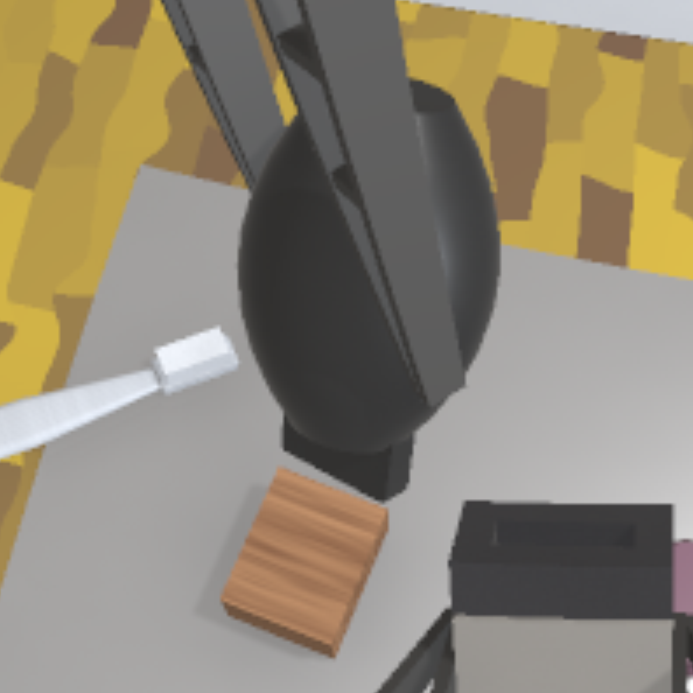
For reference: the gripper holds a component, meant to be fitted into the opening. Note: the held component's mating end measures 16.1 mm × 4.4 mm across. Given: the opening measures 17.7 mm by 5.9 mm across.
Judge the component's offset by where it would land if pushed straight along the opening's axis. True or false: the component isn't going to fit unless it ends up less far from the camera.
False
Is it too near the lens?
Yes
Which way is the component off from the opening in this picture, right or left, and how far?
Left, 26.6 mm
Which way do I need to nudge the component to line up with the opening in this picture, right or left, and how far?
Right, 26.6 mm
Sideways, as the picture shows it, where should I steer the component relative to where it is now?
Further right
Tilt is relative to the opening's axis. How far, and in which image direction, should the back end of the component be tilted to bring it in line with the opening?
10° to the left
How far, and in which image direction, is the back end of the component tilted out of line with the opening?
10° to the right
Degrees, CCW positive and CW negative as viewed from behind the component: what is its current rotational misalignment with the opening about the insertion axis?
-28°
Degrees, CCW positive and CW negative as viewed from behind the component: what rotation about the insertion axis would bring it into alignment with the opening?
28°
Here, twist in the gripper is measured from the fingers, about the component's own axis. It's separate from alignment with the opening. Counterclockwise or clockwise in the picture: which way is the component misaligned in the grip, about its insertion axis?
counterclockwise
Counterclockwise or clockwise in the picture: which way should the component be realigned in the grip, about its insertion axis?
clockwise
